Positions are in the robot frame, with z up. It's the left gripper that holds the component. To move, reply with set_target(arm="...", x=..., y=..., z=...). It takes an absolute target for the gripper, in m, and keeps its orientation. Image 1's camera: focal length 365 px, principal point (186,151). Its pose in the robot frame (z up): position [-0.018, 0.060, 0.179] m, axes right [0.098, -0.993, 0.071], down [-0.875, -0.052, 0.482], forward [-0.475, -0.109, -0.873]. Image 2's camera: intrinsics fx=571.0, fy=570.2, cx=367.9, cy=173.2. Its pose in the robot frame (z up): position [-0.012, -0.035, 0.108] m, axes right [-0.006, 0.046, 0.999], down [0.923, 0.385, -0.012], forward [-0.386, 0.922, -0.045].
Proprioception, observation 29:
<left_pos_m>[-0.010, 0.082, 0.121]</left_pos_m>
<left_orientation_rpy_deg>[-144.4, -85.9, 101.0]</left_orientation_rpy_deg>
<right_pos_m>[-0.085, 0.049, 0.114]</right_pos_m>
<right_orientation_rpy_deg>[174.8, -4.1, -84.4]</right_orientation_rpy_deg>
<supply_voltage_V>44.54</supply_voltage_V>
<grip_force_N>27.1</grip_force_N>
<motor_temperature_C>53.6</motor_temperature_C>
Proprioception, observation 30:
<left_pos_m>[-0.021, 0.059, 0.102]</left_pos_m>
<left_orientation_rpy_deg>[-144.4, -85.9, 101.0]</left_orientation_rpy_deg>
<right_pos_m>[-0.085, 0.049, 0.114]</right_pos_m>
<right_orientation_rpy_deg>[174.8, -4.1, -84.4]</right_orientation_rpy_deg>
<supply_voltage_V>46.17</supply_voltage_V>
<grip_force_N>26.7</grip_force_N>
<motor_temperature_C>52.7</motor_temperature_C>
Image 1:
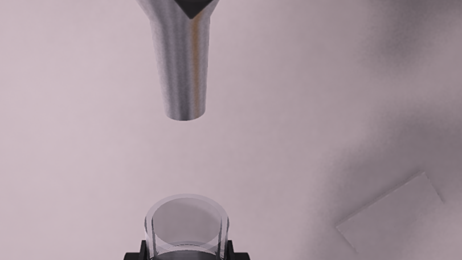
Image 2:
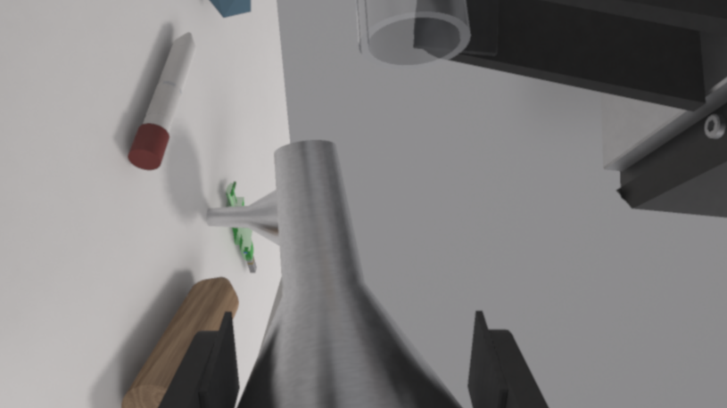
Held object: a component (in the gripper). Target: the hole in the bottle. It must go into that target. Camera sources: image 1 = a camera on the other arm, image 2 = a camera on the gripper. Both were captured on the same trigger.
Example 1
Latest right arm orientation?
[174.8, -4.1, -84.4]
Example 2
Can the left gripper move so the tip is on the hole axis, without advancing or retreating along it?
set_target(arm="left", x=-0.022, y=0.060, z=0.122)
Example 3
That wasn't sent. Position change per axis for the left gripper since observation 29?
[-0.011, -0.023, -0.019]
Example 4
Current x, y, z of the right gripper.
[-0.085, 0.049, 0.114]
